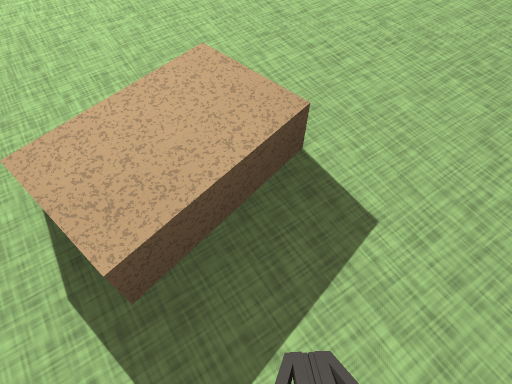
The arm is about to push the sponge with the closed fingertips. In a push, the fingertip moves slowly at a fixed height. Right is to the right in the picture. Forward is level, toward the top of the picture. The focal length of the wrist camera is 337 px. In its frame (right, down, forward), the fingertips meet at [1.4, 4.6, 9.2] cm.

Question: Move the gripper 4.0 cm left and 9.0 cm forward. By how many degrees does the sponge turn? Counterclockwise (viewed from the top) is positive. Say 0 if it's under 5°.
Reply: 19

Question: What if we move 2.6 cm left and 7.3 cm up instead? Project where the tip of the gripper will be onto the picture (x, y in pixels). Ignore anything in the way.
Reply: [129, 238]

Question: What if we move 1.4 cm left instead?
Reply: [257, 358]
